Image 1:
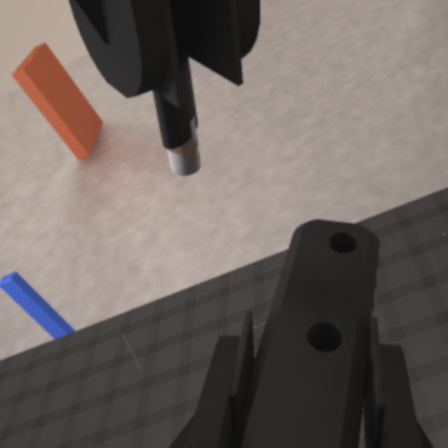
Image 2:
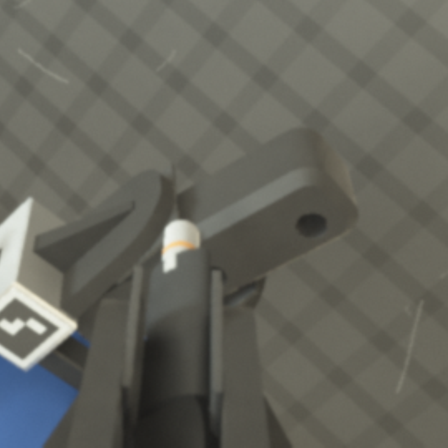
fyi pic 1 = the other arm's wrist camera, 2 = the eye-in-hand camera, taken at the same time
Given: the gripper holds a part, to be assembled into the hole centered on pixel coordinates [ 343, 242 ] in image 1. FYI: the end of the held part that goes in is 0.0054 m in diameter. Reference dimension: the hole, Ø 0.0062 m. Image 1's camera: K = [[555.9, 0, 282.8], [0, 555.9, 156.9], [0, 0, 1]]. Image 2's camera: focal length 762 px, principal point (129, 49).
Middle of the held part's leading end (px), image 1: (186, 167)
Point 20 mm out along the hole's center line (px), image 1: (345, 163)
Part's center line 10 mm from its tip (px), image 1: (178, 120)
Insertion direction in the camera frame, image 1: [0.04, 0.82, 0.57]
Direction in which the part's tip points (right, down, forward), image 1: [0.04, 0.82, 0.57]
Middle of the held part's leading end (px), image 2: (182, 232)
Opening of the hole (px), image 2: (311, 225)
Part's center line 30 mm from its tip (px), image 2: (174, 394)
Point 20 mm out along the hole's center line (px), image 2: (325, 304)
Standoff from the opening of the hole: 22.2 mm
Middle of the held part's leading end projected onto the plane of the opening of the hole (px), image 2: (185, 152)
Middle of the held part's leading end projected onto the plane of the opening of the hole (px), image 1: (201, 256)
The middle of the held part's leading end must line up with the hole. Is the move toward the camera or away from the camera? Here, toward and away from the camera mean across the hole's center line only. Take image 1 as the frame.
Away
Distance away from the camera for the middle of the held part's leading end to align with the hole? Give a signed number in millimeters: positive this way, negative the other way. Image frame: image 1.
1.1
